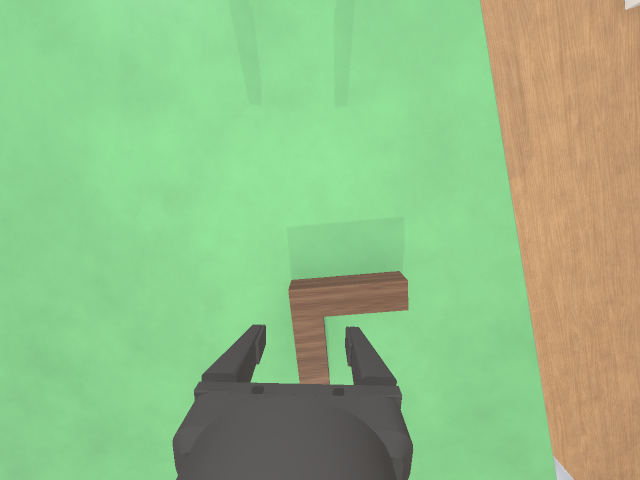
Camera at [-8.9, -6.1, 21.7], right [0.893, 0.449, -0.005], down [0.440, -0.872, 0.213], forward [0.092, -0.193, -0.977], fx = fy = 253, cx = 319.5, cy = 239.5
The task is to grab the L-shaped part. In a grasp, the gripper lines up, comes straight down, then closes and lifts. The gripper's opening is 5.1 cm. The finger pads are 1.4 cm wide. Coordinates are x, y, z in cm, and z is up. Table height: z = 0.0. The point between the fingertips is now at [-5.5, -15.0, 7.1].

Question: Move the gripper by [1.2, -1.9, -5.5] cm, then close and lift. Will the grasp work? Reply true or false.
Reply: true

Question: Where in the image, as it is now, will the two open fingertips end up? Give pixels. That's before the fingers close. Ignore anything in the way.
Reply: [282, 320] and [341, 321]

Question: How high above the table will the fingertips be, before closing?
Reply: 1.6 cm

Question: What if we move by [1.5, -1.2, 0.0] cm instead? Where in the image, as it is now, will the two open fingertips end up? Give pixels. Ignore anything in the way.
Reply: [279, 357] and [356, 359]

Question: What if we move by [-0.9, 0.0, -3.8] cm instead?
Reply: [266, 301] and [331, 303]

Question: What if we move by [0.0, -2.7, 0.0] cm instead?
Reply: [249, 367] and [325, 368]

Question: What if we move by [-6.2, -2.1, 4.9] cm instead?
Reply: [97, 379] and [211, 381]
